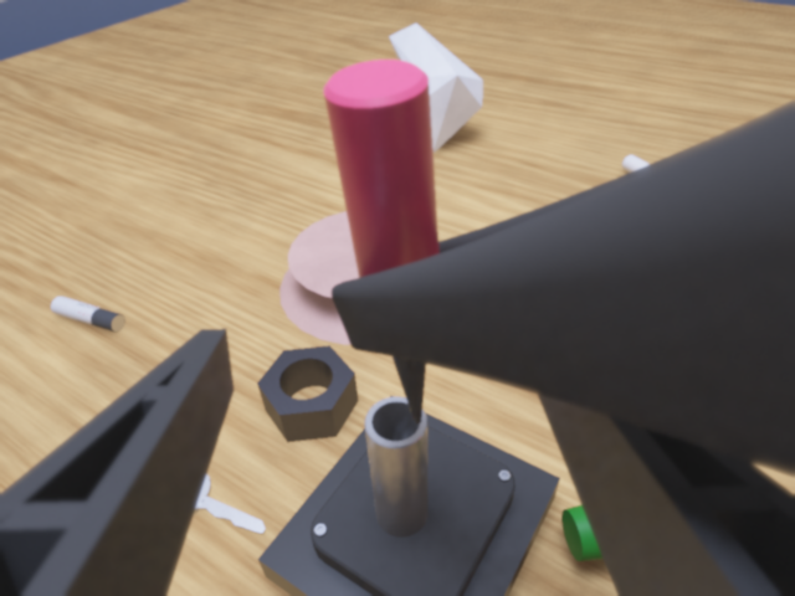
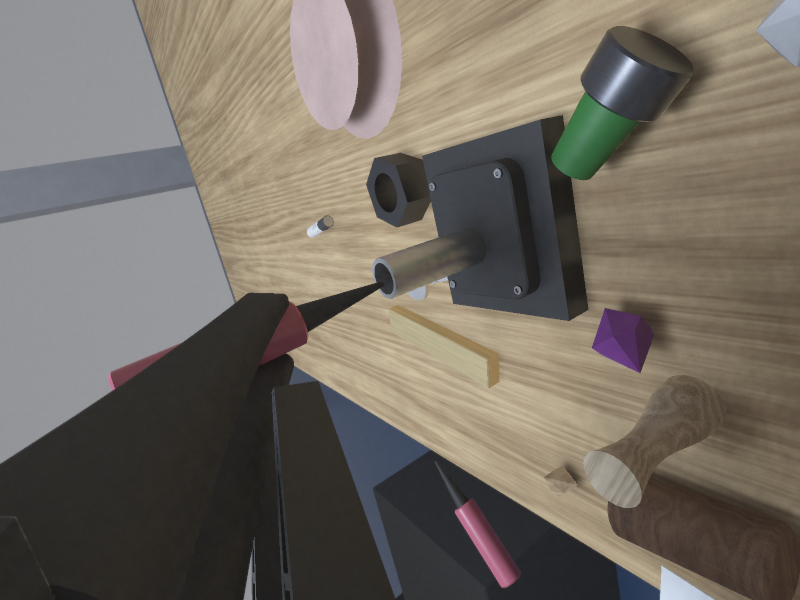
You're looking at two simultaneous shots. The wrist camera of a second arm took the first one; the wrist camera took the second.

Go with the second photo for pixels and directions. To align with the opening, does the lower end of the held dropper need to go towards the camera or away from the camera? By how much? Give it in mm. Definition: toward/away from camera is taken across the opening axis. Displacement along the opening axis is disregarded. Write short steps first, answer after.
The second photo: leading end at (382, 283), opening at (383, 278)
The first photo: leading end at (417, 420), opening at (395, 420)
Let g be the gap along the axis, d the offset away from the second photo's camera, and s the offset downward in the second photo
s ≈ 1.7 mm
In the second photo it looks 1.0 mm out along the axis: 0.87 g + 0.48 d = 1.0
In the first photo it looks 6.2 mm across the axis (right is positive): -0.92 d - 0.38 s = 6.2
Solving: g = 5.3 mm, d = -7.4 mm
Answer: 7.4 mm away

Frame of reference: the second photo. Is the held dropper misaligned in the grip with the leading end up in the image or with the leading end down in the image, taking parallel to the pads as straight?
Up

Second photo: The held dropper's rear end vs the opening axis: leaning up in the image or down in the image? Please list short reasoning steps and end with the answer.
Leading end at (382, 283)
30 mm back along its center line: (317, 312)
If it were straight, that would be at (317, 308)
The difference has a component of 3.8 px down in the image
At about 2.64 px/mm, that's 3.8 / 2.64 = 1.4 mm
Its rear end leans asin(1.4 / 30) = 3° that way, so its leading end points up in the image
Answer: Down

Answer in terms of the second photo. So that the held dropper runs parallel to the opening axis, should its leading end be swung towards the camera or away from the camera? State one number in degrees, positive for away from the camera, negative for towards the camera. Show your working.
If it were straight, the held dropper would be seen about 61° from end-on
It's seen about 64° from end-on
Its rear end leans 64 - 61 = 3° away from the camera, so its leading end points towards the camera
Answer: 3

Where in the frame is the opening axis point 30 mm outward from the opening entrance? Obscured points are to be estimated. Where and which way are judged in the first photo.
(391, 350)

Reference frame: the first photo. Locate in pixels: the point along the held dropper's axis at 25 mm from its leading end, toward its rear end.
(410, 363)

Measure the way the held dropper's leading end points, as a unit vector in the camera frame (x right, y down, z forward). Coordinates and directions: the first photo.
[0.10, 0.73, 0.68]

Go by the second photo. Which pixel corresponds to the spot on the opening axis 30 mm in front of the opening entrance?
(321, 301)

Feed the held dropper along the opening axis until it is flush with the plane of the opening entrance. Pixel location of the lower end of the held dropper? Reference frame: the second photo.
(393, 279)

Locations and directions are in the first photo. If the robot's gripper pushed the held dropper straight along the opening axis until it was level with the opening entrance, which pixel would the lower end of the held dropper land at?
(418, 431)

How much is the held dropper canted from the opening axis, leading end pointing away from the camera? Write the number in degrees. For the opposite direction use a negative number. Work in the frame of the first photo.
2

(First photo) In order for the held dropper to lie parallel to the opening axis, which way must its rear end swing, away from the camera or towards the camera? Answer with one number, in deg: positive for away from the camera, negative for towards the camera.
2

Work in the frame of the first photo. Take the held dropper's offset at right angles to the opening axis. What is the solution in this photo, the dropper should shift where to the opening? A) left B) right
A
